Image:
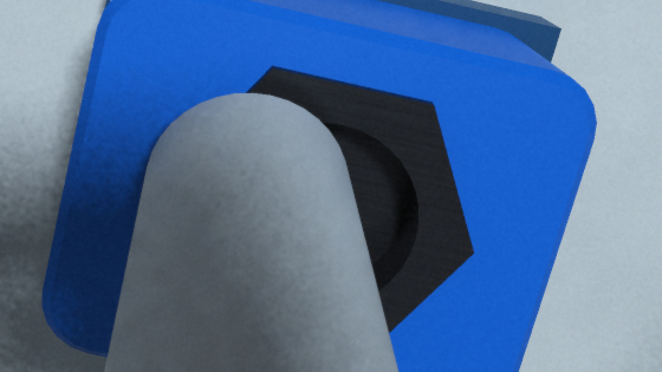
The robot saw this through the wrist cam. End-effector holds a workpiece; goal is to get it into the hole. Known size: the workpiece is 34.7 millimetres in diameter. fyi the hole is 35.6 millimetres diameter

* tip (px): (246, 187)
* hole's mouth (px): (318, 218)
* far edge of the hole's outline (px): (329, 310)
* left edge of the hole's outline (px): (219, 231)
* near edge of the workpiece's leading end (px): (233, 93)
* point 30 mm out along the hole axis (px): (336, 300)
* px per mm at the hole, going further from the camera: 5.3
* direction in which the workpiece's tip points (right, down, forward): [0.00, -0.31, 0.95]
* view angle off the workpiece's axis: 27 degrees
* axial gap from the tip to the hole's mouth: 5.1 mm
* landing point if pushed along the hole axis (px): (246, 177)
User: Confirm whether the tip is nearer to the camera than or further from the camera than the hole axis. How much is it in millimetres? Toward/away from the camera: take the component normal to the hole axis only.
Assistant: 9.4 mm nearer
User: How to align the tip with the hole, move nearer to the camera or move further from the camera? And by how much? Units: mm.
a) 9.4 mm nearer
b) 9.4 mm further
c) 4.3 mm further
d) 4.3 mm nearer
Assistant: b
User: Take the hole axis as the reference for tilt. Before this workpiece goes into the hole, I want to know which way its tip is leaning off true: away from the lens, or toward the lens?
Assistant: Toward the lens
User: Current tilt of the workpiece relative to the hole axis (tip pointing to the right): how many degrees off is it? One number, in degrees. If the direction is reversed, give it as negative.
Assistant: 1
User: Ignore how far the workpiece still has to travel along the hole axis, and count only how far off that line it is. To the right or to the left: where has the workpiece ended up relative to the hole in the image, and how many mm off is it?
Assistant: To the left, 11.6 mm
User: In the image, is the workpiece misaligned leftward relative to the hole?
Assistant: Yes
